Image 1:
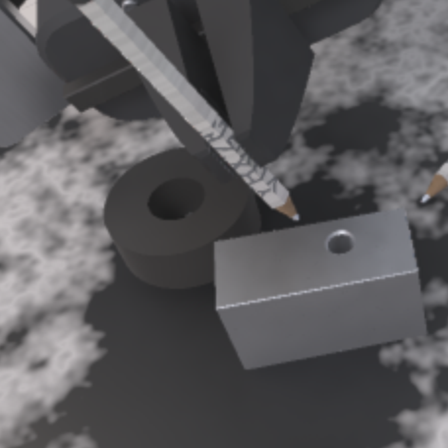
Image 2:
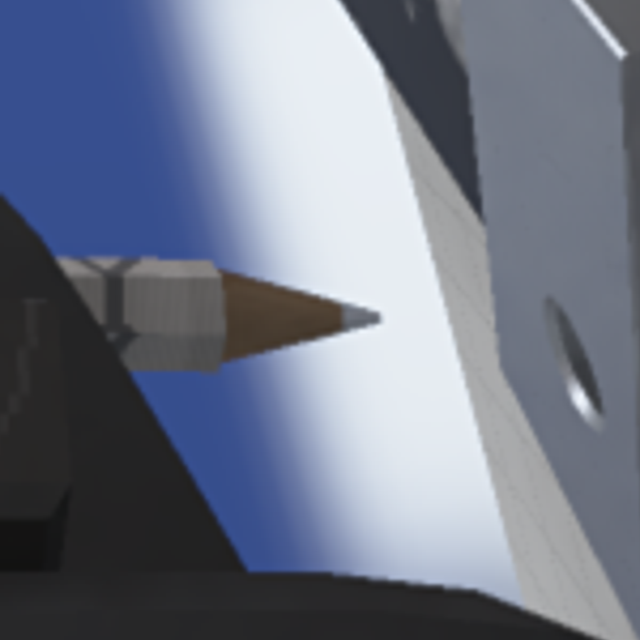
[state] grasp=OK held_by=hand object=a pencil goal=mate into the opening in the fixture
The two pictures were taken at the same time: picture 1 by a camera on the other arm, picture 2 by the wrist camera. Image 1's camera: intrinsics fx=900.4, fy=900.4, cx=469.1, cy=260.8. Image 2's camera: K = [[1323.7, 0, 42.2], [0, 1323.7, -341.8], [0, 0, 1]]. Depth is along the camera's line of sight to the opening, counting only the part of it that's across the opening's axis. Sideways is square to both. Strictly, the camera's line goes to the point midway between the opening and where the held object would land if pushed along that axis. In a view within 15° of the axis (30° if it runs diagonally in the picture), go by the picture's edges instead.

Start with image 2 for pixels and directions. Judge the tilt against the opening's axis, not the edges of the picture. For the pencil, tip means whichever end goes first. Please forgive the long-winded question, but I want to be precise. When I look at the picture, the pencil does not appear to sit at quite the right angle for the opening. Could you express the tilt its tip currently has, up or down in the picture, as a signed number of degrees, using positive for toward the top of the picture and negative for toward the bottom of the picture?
-13°
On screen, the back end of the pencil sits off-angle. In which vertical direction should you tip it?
Down
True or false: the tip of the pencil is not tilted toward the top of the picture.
True
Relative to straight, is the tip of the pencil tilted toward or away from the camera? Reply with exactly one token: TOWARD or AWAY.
AWAY
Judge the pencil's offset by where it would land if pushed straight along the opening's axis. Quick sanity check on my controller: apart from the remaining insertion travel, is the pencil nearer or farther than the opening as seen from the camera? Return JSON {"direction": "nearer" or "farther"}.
{"direction": "nearer"}
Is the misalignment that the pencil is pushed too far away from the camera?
No
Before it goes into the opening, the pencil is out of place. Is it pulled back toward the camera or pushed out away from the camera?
Pulled back
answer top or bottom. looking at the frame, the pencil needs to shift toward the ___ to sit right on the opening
bottom
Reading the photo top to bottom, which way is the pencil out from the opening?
Toward the top
